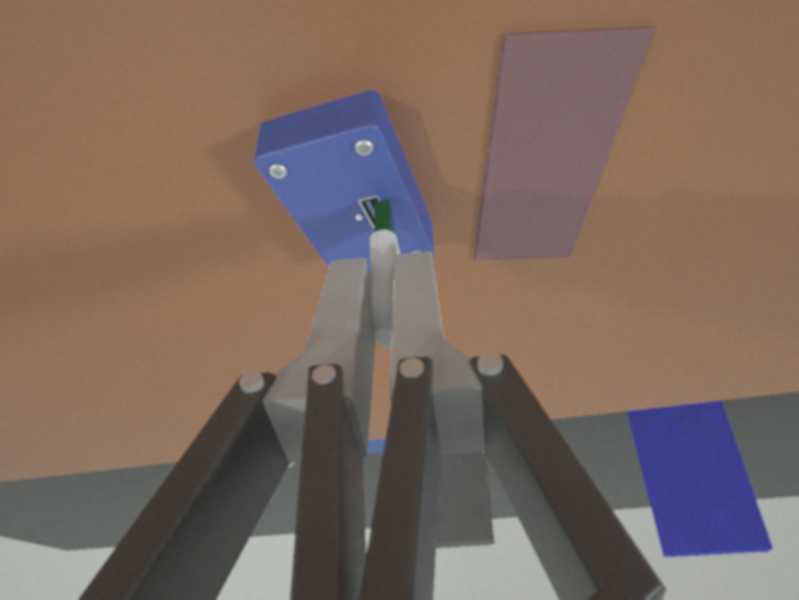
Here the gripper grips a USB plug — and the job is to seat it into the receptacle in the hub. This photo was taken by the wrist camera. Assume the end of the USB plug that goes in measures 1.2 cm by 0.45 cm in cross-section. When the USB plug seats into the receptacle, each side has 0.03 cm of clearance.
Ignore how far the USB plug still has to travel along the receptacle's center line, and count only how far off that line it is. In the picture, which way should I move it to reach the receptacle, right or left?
left
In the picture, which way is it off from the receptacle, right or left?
right
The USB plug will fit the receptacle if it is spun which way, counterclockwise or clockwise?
counterclockwise
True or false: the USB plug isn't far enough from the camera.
True
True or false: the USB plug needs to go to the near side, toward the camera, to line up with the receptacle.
False
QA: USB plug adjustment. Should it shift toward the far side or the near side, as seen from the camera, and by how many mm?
Far side, 2.0 mm
